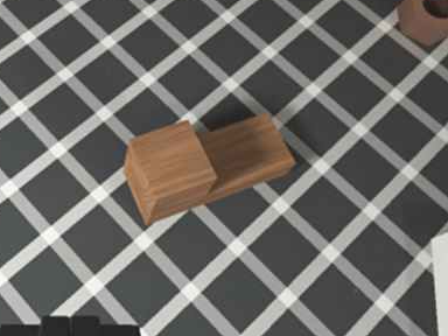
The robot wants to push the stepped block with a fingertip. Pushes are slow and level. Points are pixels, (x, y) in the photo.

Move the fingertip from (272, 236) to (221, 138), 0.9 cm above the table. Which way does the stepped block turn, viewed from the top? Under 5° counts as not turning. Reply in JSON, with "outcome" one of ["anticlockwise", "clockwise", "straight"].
{"outcome": "anticlockwise"}
